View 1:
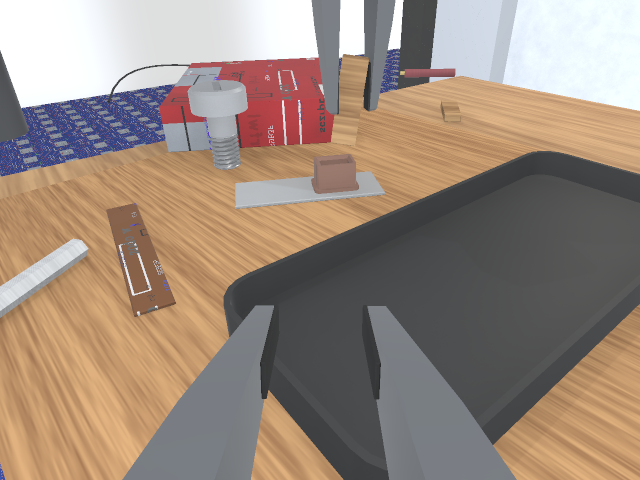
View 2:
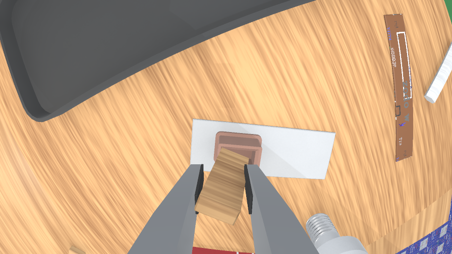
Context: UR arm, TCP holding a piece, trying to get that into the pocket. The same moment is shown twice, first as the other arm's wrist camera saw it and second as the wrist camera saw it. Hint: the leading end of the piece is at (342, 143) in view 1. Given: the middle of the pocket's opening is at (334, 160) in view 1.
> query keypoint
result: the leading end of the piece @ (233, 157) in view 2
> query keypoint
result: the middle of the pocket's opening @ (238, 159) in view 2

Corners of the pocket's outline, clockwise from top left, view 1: (319, 158), (346, 156), (350, 161), (321, 164)
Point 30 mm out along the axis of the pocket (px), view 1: (334, 111)
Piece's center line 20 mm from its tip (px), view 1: (348, 109)
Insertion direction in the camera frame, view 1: [0.02, 0.85, 0.53]
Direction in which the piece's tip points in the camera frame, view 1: [-0.12, 0.86, 0.50]
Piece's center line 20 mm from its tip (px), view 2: (228, 174)
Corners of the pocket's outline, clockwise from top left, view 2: (223, 149), (256, 152), (253, 168), (222, 165)
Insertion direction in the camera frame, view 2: [0.00, -0.26, 0.96]
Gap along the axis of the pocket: 12.3 mm
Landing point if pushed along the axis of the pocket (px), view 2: (232, 149)
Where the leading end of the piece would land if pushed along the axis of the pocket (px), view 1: (342, 162)
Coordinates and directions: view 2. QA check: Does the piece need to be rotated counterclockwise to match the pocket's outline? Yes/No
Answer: Yes
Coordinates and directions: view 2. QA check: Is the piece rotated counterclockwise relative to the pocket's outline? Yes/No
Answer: No
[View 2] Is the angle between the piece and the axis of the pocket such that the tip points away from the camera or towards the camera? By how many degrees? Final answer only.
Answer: 2° away
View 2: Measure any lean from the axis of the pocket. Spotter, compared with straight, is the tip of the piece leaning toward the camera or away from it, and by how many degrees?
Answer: Away from the camera, 2°
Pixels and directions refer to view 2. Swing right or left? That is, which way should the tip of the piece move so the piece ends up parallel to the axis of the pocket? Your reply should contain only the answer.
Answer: Left
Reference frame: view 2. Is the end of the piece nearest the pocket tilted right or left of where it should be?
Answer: right
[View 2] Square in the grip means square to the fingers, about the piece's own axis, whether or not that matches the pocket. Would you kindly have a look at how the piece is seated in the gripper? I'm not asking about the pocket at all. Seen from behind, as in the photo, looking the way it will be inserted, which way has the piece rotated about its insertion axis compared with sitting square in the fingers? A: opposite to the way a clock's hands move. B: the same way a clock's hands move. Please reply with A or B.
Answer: B
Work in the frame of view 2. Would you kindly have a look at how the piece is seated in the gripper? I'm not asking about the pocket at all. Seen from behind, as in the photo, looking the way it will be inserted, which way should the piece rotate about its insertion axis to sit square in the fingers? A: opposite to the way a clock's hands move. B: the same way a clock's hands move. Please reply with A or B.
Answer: A
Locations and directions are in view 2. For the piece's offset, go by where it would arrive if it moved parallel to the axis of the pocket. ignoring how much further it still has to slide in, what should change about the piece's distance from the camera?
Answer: make it farther
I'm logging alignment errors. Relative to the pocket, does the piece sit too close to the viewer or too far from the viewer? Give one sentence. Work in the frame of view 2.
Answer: It sits too close to the viewer.
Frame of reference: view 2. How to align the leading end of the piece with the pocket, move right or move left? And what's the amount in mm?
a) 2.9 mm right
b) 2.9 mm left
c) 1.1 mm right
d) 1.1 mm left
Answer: a
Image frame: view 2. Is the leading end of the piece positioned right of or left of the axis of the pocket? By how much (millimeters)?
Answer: 2.9 mm left
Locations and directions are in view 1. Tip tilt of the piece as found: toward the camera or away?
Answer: As found, the tip is tilted 2° toward the camera.
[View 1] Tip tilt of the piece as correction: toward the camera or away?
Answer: As correction, the tip should be tilted 2° away from the camera.
